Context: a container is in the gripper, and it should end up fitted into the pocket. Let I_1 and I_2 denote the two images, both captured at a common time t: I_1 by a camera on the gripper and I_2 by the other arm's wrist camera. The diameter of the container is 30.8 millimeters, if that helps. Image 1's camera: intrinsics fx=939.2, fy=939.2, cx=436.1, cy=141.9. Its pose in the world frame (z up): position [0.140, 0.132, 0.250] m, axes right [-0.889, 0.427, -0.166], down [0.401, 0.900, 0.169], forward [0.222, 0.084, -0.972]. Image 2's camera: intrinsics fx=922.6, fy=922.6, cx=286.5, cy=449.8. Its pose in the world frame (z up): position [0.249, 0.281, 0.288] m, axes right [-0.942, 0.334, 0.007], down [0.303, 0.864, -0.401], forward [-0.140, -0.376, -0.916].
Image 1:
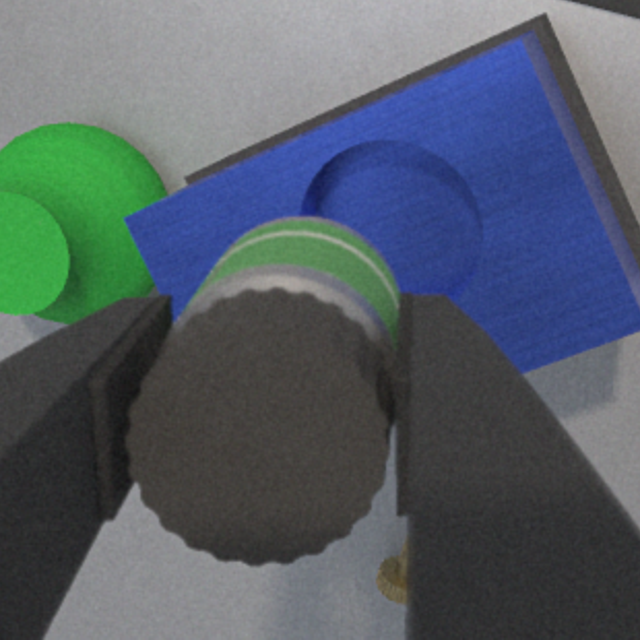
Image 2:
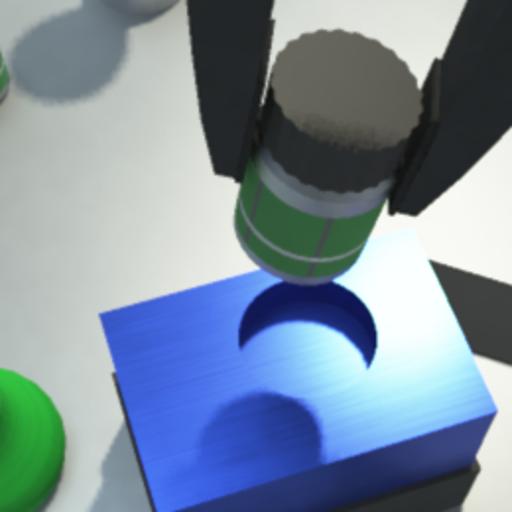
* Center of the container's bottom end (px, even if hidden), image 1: (305, 307)
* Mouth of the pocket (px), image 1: (389, 232)
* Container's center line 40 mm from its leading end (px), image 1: (265, 425)
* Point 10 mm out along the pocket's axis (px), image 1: (378, 246)
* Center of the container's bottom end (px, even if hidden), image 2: (298, 231)
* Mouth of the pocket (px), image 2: (308, 335)
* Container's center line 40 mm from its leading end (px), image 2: (341, 108)
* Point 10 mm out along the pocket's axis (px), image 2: (309, 316)
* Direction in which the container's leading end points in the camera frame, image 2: [-0.19, 0.37, 0.91]
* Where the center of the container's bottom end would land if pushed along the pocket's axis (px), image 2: (295, 334)
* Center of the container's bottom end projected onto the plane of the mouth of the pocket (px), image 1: (372, 231)

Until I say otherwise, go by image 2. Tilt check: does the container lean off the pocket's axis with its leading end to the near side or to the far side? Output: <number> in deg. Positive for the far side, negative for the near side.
+1

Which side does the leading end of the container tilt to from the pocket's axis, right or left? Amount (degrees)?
Left, 11 degrees

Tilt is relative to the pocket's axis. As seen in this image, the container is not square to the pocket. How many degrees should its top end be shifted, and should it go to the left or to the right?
11 degrees, to the left

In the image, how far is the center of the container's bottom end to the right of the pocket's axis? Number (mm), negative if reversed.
-3.6

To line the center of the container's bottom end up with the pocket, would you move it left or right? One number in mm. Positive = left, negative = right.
-3.6

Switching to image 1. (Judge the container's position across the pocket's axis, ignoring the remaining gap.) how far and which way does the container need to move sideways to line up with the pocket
3.6 mm right
